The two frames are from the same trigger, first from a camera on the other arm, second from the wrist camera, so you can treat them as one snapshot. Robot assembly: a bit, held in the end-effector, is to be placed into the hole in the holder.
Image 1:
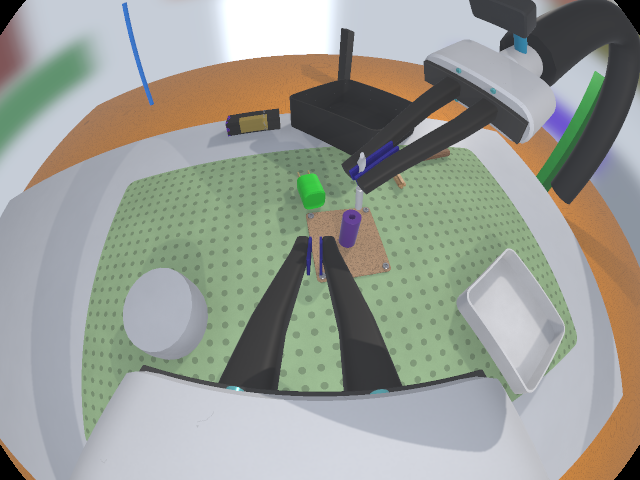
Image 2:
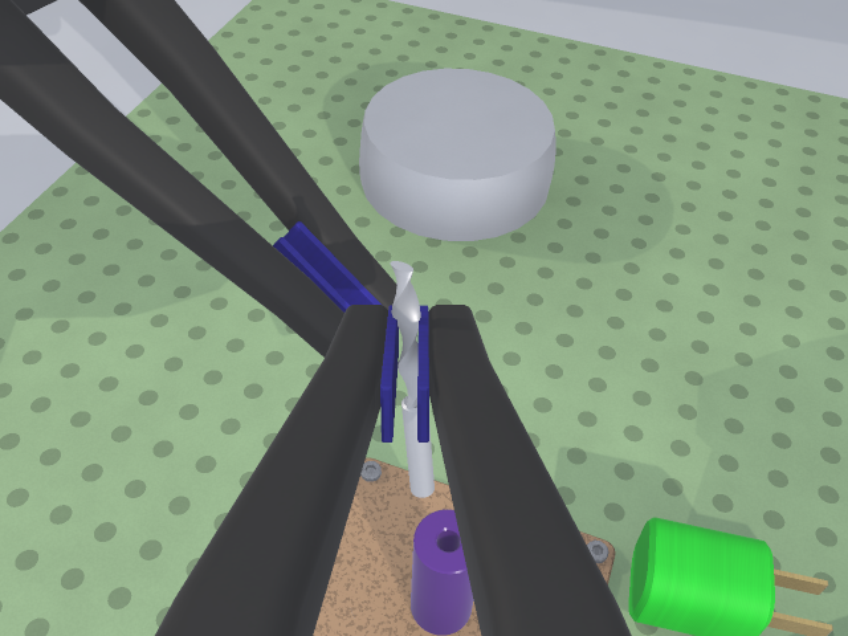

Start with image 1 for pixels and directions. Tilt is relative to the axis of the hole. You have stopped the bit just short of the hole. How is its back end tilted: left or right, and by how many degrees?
Left, 4°
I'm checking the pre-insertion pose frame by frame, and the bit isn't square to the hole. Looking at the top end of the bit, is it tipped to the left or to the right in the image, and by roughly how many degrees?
To the left, about 4°
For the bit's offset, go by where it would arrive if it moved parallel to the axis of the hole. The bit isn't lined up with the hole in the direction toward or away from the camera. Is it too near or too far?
Too near
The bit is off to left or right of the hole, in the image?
Right
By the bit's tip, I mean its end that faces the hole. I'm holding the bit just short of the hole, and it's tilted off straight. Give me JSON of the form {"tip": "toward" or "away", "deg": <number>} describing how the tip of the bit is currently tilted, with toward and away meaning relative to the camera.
{"tip": "away", "deg": 12}
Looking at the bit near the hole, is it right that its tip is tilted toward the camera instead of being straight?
No
